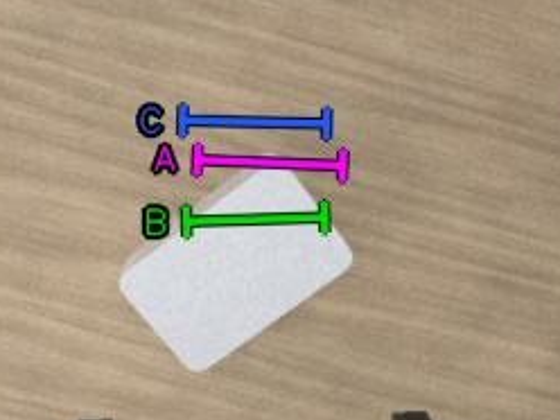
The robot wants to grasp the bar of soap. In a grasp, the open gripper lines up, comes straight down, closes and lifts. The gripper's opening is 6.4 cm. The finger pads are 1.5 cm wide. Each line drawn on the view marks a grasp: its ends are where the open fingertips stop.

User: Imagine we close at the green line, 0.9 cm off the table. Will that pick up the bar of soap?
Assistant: No.
